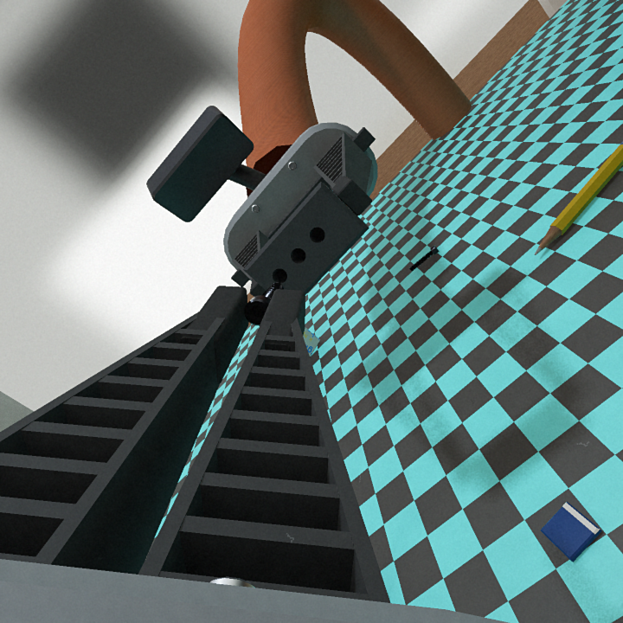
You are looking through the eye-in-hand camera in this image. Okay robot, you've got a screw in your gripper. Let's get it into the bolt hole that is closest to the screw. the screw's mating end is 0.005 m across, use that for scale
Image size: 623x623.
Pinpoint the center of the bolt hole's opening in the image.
(279, 275)
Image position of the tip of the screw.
(277, 289)
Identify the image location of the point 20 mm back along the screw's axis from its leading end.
(266, 302)
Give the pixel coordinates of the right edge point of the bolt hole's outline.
(287, 276)
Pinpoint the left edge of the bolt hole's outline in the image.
(272, 275)
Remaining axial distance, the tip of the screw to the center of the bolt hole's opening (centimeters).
Unclear when looking along the axis: roughly 1.2 to 3.1 cm. A side view would settle it.
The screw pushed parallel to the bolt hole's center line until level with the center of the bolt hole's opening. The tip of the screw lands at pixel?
(288, 276)
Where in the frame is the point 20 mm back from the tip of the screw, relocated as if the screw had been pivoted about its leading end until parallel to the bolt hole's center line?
(266, 302)
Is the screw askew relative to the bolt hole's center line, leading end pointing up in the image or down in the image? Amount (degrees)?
1 deg up
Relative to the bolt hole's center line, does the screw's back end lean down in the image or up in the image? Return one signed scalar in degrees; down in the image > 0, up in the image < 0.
+1
